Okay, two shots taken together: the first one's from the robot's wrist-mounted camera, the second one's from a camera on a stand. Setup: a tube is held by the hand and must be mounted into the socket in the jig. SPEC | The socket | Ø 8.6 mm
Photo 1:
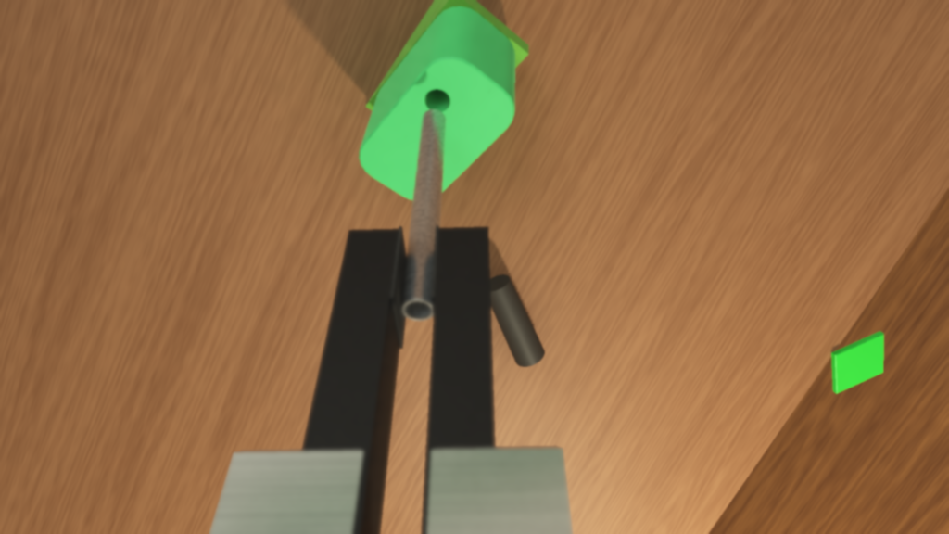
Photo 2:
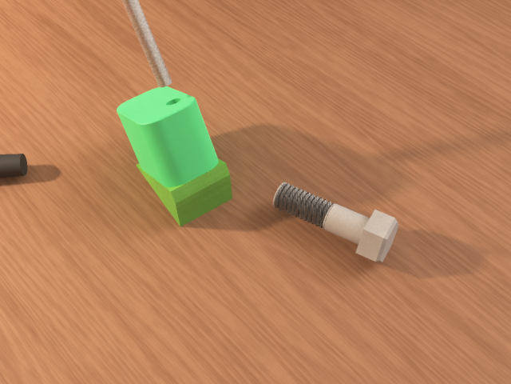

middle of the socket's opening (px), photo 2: [173, 101]
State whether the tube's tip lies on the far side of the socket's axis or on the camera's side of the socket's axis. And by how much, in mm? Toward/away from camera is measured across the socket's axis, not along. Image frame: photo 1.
far side, 1 mm
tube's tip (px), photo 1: [433, 120]
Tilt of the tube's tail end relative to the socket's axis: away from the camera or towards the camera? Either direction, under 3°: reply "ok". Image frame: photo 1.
ok
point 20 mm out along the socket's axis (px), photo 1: [431, 135]
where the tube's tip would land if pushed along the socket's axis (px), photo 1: [437, 102]
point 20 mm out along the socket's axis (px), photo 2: [160, 67]
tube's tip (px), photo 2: [165, 84]
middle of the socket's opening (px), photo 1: [437, 100]
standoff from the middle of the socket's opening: 10 mm
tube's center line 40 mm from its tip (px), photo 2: [135, 13]
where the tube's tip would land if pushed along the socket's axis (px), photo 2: [172, 101]
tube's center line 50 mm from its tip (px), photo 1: [425, 224]
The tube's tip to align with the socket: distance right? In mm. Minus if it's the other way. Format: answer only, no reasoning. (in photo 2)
0
